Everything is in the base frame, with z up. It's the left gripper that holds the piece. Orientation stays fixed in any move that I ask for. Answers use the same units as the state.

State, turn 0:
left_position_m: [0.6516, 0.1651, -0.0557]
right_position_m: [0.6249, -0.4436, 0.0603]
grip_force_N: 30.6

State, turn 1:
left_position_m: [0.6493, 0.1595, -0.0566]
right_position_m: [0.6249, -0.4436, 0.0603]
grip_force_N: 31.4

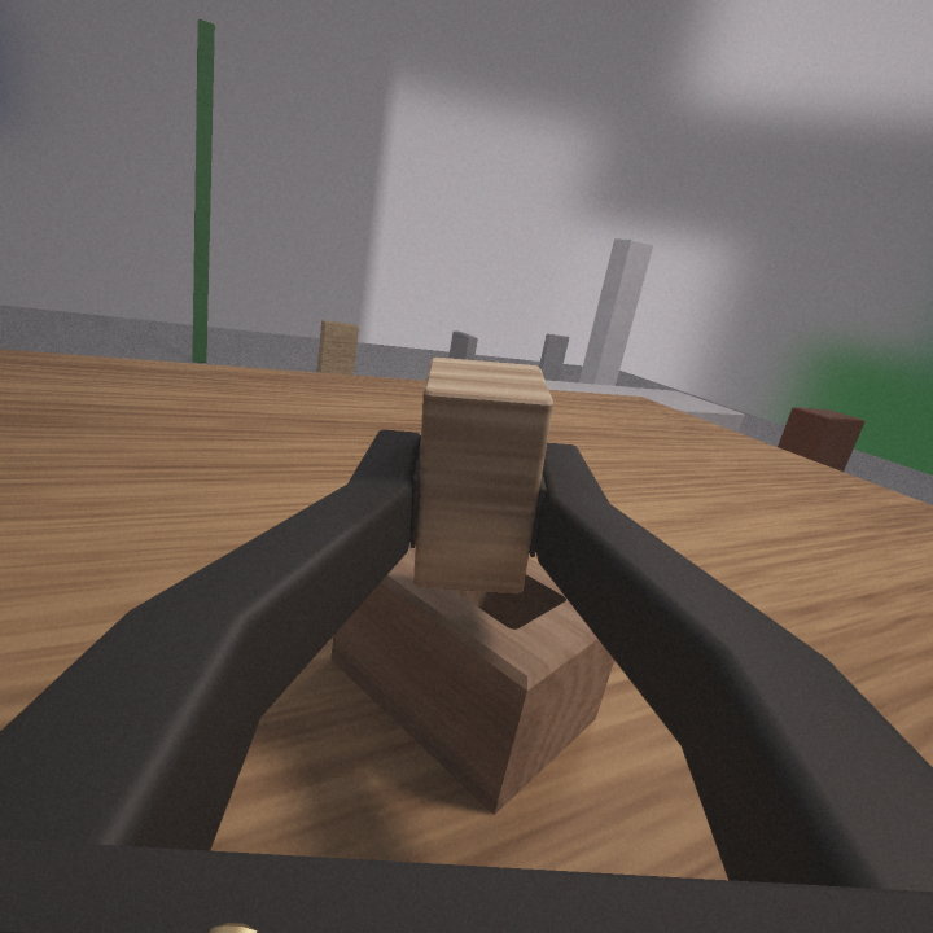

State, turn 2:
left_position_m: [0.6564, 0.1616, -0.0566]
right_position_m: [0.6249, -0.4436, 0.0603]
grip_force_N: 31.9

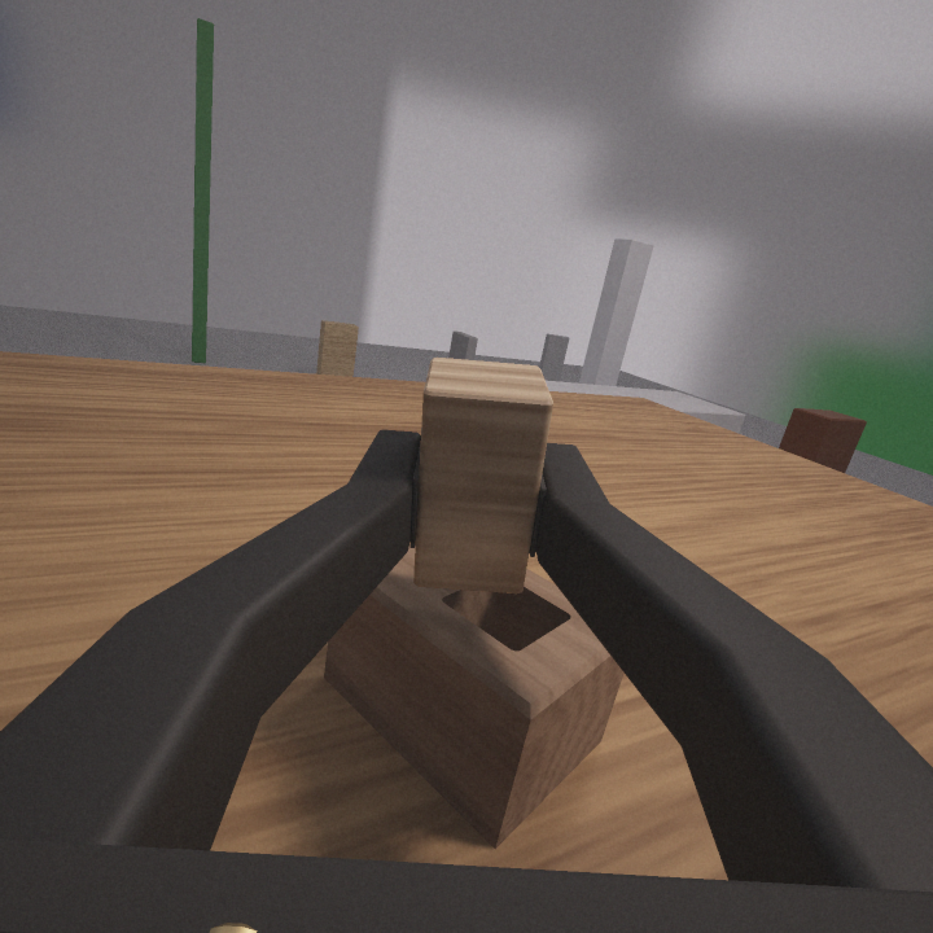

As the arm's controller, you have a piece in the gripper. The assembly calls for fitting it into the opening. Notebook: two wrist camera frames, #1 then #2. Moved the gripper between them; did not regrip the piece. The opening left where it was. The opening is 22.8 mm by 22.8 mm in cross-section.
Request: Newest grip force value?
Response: 31.9 N

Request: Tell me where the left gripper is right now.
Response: [0.6564, 0.1616, -0.0566]
